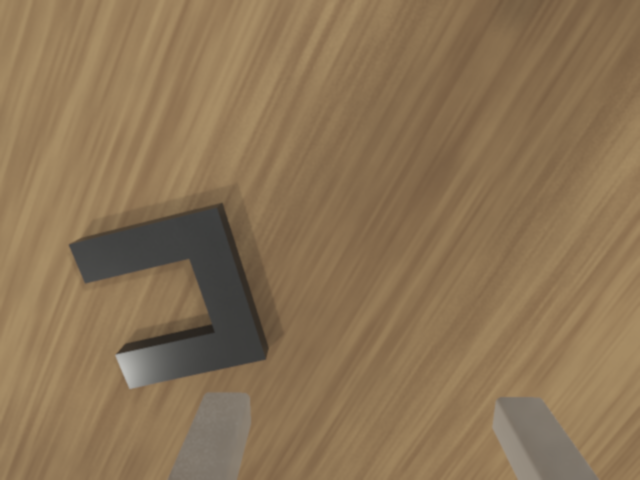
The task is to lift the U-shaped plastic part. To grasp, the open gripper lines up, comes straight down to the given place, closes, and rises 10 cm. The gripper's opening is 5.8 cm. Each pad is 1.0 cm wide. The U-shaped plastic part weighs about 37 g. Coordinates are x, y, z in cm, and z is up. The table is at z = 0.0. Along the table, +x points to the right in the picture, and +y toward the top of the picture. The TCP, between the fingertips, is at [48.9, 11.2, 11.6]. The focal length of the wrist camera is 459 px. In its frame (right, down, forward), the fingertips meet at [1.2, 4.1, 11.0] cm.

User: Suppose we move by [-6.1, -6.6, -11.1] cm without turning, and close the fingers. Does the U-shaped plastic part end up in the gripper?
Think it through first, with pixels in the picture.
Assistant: Open fingertips: [176, 379] and [287, 380]
Their height above the table: 0.4 cm
Way in: a finger hits the U-shaped plastic part at [169, 378].
Answer: No
